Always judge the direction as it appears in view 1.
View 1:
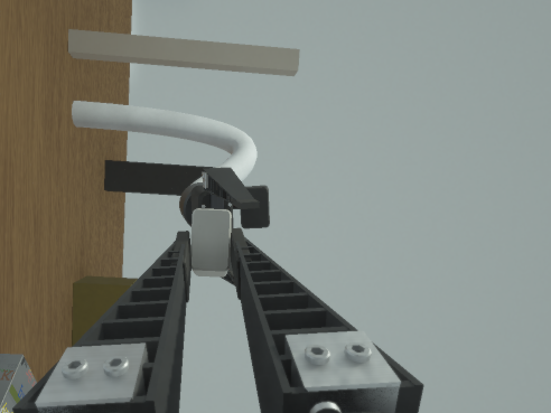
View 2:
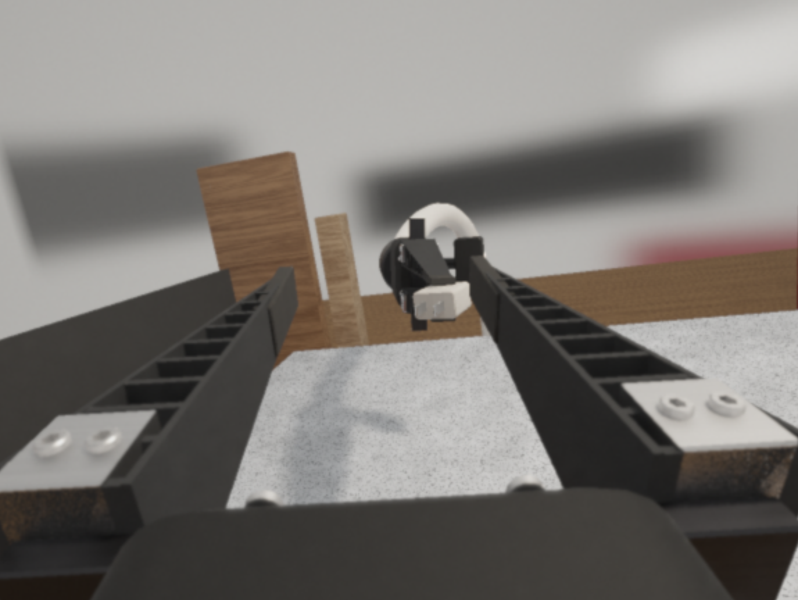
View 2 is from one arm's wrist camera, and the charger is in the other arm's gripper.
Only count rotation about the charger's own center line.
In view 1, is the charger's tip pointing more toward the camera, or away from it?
away
